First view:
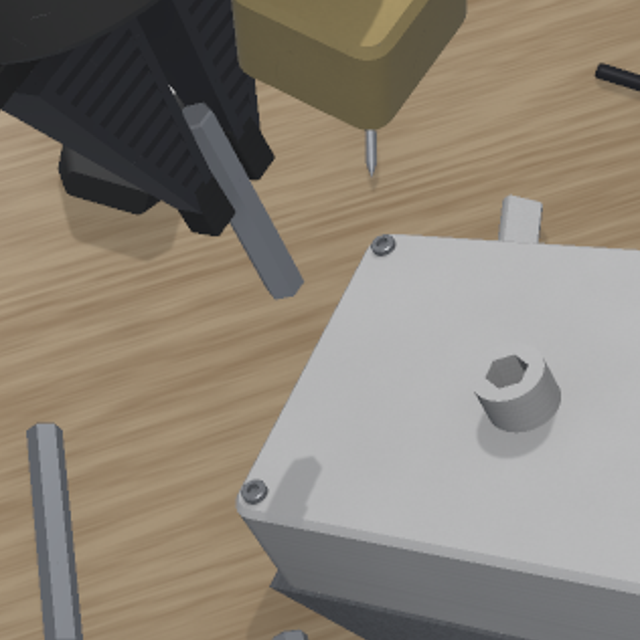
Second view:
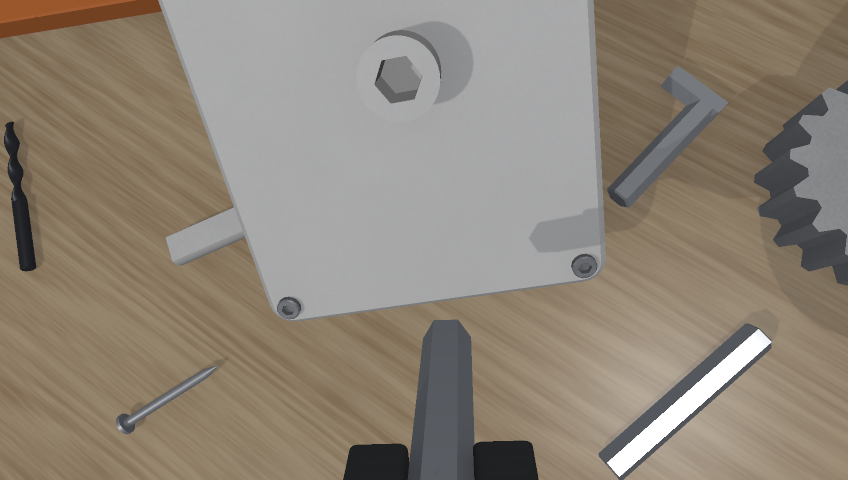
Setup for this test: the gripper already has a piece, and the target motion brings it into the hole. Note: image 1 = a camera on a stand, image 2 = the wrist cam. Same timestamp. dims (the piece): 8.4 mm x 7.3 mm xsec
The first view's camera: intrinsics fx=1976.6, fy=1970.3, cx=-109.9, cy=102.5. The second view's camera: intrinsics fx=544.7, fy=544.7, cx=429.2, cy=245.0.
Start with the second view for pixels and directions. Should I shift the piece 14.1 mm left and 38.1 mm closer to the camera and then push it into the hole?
Not yet. Swing the piece's back end 2 degrees farther from the camera, pivoting on its tip. Twist it 7 degrees counterclockwise, as seen from its back end. Then make that move, and guide it straight in.
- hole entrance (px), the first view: [506, 371]
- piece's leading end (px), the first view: [286, 287]
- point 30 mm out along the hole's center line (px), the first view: [453, 274]
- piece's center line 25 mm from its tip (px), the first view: [241, 206]
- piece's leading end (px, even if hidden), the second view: [447, 336]
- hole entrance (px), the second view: [398, 80]
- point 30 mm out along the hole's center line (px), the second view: [379, 118]
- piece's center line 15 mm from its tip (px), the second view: [444, 391]
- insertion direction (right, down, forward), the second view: [0.03, -0.44, 0.90]
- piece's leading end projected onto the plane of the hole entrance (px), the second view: [447, 270]
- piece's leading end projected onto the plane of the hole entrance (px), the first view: [330, 359]
